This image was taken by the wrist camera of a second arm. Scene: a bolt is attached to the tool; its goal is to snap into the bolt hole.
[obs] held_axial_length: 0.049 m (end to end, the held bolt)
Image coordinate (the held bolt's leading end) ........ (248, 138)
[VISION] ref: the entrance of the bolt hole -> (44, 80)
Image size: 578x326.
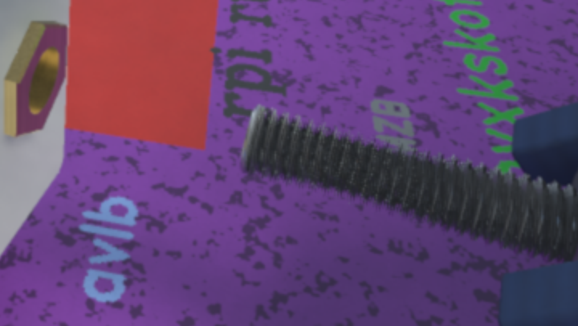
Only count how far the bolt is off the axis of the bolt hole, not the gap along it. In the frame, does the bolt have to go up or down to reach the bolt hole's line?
It has to go down in the frame.

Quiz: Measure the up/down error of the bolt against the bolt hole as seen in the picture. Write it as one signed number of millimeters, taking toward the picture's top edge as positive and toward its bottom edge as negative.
+0.7 mm

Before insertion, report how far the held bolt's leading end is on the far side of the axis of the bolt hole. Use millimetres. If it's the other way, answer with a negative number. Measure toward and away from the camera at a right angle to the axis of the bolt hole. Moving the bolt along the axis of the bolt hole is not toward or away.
0.5

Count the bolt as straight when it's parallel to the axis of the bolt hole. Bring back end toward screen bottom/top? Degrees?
Toward screen bottom, 2°

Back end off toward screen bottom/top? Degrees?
Toward screen top, 2°

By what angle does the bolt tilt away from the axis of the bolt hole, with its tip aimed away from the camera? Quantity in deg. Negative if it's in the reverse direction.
-1
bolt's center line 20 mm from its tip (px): (406, 181)
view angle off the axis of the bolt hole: 70°
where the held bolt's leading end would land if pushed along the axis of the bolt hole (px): (46, 76)
